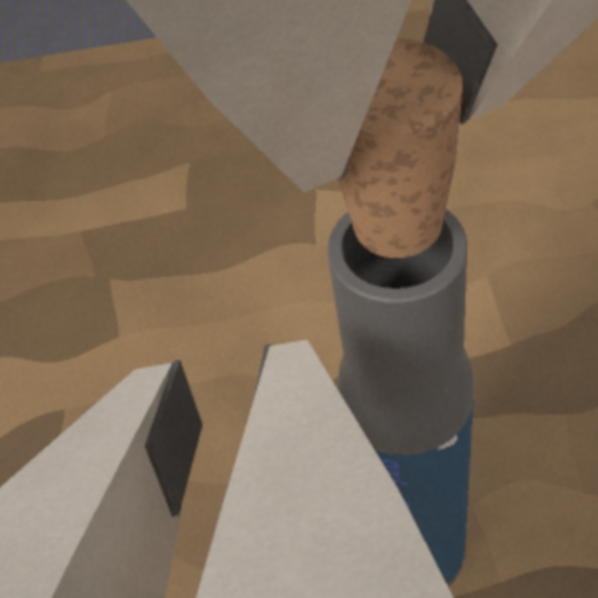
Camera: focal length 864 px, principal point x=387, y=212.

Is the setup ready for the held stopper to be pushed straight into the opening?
No. Tilt the held stopper's rear end 2.8° further from the camera, pivoting on its tip. Move the held stopper 1 mm nearer to the camera. Then slide it straight in.
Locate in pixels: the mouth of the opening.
x=397, y=243
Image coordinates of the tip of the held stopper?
x=397, y=222
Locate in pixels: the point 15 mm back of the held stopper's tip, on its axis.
x=394, y=154
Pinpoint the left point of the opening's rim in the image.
x=341, y=247
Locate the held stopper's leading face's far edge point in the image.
x=395, y=188
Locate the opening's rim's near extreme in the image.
x=399, y=288
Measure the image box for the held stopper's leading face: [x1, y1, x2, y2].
[354, 188, 441, 257]
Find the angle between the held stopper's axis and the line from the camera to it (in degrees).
38.5
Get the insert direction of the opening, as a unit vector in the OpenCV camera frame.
[0.05, 0.67, 0.74]
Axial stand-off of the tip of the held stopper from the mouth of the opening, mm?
4 mm
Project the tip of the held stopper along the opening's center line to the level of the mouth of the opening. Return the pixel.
x=398, y=238
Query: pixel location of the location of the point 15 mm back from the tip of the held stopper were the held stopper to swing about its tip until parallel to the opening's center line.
x=393, y=150
